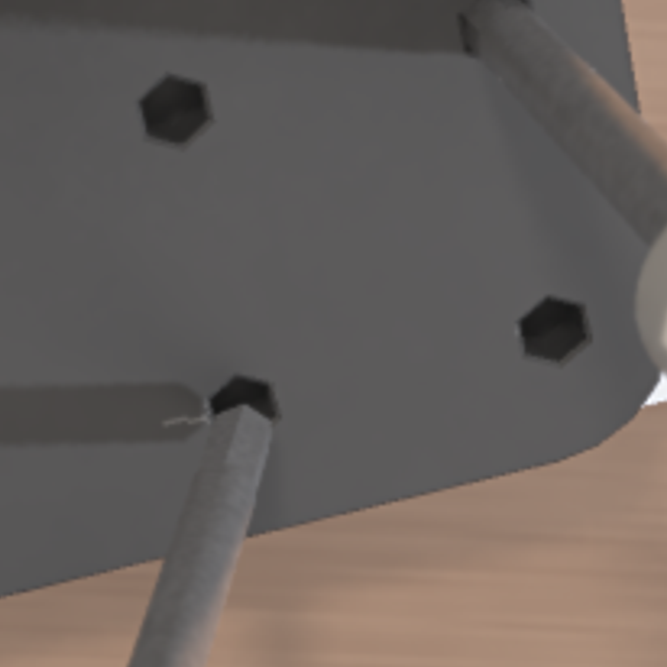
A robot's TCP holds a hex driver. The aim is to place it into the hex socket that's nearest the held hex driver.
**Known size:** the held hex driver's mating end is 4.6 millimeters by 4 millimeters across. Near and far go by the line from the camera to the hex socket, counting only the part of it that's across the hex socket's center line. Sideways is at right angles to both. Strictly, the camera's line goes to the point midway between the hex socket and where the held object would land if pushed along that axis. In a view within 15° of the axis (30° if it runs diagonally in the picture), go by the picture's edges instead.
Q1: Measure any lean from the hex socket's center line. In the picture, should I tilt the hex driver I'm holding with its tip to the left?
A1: Yes

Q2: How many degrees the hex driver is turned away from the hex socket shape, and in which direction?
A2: 16° clockwise

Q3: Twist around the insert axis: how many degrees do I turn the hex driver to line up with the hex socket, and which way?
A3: 16°, counterclockwise

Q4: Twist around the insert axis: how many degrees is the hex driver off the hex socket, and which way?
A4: 16°, clockwise
